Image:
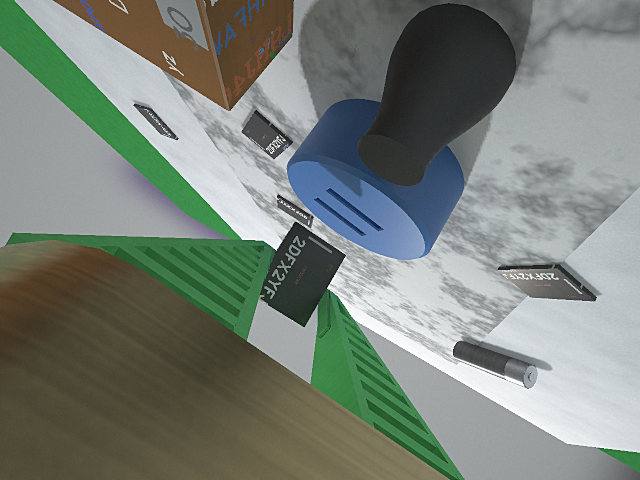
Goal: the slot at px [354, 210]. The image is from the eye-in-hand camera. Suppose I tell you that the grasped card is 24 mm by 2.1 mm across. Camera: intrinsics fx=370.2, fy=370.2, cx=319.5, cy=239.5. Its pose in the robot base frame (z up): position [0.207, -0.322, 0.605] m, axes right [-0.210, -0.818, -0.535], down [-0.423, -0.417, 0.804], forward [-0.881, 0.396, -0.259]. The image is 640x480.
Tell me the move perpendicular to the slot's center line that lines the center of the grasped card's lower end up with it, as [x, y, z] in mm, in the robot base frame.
[2.1, -6.3, 0.0]

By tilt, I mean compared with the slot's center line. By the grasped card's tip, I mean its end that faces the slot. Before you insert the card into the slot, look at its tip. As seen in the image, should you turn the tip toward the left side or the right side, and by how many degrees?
The right side, 2 degrees

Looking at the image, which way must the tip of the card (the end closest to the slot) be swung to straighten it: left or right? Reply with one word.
right

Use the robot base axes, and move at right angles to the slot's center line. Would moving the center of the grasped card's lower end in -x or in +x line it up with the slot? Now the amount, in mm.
+x, 2 mm

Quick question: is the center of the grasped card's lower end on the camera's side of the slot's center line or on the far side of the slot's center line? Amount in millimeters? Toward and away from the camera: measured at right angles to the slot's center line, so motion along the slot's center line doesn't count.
far side, 4 mm

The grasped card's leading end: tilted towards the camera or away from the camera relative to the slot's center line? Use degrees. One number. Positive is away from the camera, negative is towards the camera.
-1

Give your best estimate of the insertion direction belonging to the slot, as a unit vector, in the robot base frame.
[0.00, 0.00, -1.00]
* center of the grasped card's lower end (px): (320, 238)
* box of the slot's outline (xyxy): [326, 188, 382, 230]
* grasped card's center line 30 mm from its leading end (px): (279, 306)
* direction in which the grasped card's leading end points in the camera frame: [0.50, -0.83, 0.25]
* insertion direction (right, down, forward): [0.54, -0.80, 0.26]
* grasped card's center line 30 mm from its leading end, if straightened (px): (276, 304)
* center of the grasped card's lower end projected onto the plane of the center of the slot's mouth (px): (341, 206)
